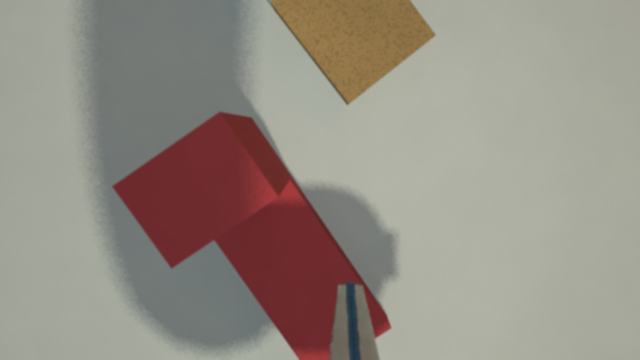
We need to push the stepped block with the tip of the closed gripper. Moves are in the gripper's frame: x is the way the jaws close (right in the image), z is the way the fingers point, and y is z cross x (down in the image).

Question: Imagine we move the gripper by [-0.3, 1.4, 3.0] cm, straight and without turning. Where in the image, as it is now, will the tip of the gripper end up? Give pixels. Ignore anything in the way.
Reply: [335, 268]

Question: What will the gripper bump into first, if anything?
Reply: The stepped block

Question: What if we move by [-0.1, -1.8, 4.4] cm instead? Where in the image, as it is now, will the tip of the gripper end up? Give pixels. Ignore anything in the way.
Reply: [343, 175]
